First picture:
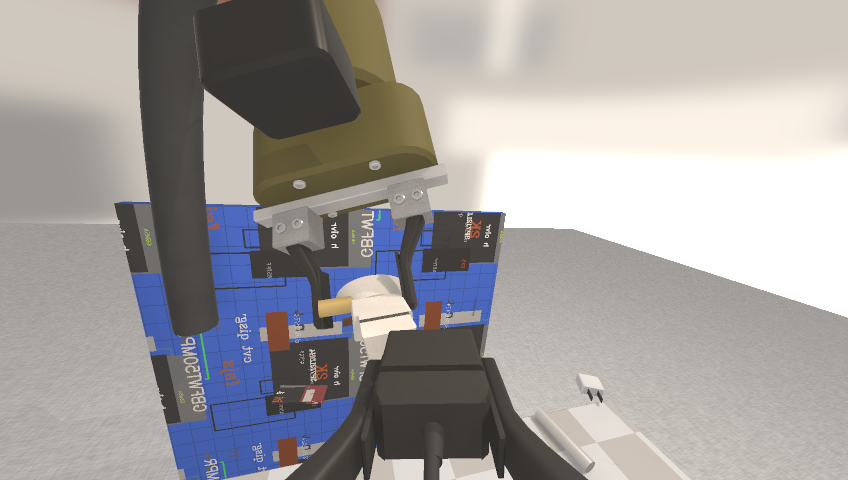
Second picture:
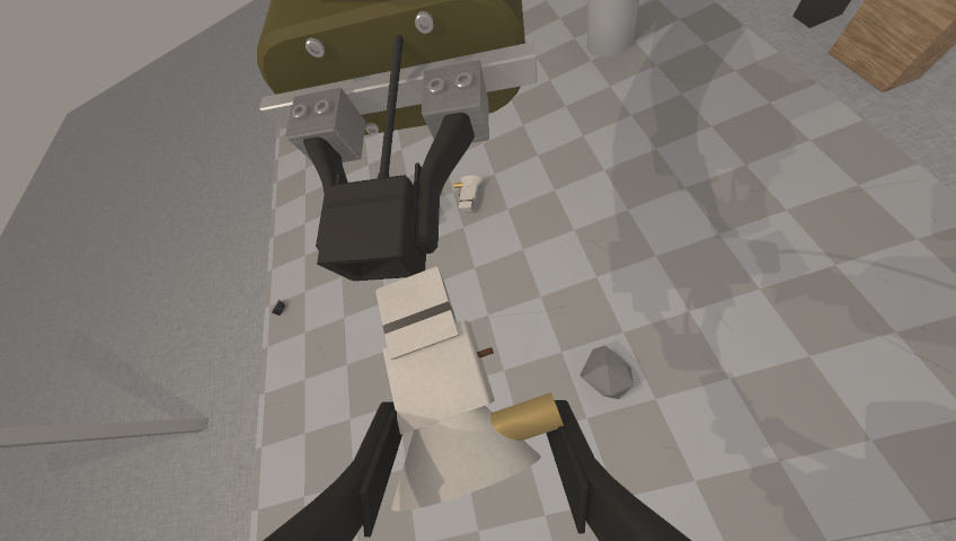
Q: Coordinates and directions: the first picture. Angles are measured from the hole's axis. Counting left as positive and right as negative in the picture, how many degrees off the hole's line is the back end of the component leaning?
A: 18°
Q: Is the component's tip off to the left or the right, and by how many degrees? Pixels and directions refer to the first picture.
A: The right, 18°
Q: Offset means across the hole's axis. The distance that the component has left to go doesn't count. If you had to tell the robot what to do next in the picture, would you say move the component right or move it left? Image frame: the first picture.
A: I'd say move it right.
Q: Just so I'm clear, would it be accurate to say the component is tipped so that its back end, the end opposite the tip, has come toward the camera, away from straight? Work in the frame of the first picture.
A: No
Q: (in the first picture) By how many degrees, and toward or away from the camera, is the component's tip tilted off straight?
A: 3 degrees, toward the camera.
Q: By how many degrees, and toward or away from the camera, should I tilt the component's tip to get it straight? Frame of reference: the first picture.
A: 3 degrees, away from the camera.
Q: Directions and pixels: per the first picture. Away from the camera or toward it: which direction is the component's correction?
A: Toward the camera.
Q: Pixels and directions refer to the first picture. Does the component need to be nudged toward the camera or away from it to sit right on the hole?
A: Toward it
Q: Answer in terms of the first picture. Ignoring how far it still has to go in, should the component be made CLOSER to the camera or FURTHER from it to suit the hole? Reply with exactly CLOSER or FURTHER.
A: CLOSER
